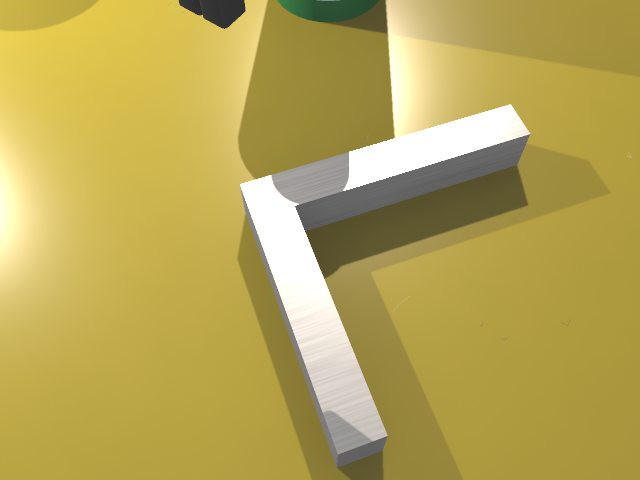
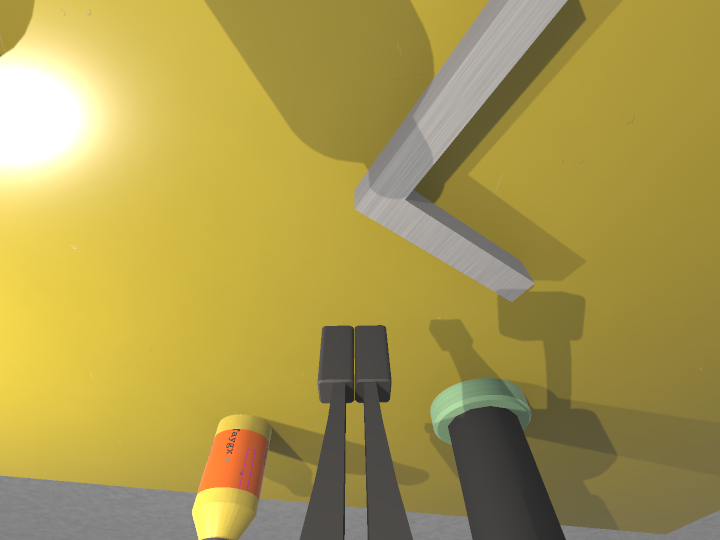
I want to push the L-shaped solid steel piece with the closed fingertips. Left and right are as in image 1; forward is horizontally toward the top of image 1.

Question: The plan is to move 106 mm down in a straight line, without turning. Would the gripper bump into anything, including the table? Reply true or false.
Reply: true
